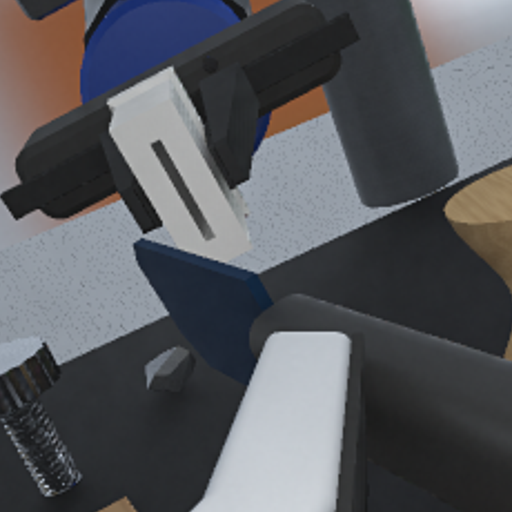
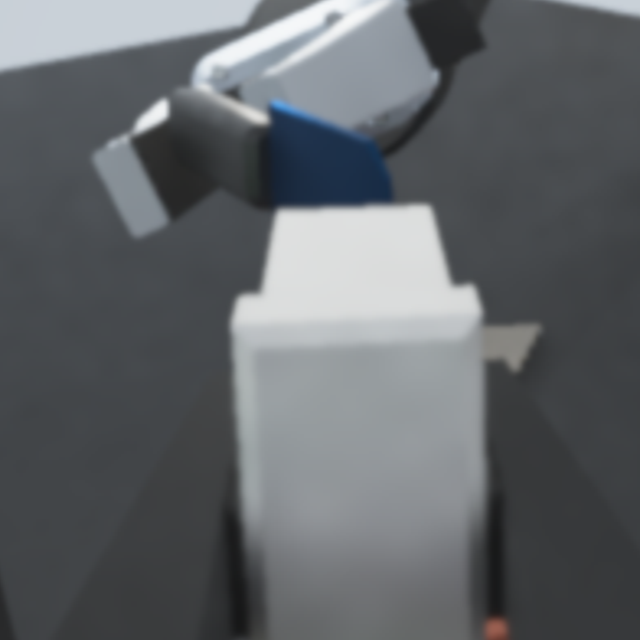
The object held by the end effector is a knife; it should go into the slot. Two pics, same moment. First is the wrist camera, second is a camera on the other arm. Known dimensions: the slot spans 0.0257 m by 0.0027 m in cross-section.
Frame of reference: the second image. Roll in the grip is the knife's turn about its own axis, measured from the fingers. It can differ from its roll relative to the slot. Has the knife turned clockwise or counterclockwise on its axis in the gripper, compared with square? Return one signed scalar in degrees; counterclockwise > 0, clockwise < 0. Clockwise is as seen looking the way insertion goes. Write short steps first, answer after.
Across its leading end, its midline runs from (389,179) to (392,272)
Square in the fingers, that would run from (368,187) to (412,263)
So it's rolled about 28° counterclockwise
So: +28
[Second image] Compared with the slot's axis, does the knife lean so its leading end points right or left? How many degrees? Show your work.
Leading end at (390,226)
50 mm back along its center line: (284,172)
If it were straight, that would be at (382,162)
The difference has a component of 98.0 px left
At about 5.38 px/mm, that's 98.0 / 5.38 = 18.2 mm
Its back end leans asin(18.2 / 50) = 21° that way, so its leading end points right
So: Right, 21°
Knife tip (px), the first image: (161,297)
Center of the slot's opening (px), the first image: (183,192)
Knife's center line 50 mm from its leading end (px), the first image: (280,349)
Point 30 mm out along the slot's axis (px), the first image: (186,224)
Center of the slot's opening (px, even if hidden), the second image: (360,383)
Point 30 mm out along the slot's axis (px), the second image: (357,302)
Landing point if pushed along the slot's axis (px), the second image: (412,380)
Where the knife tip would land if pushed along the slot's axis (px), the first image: (162,203)
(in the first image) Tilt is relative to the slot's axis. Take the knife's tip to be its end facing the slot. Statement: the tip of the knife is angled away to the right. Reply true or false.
false
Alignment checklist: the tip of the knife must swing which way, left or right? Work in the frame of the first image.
right
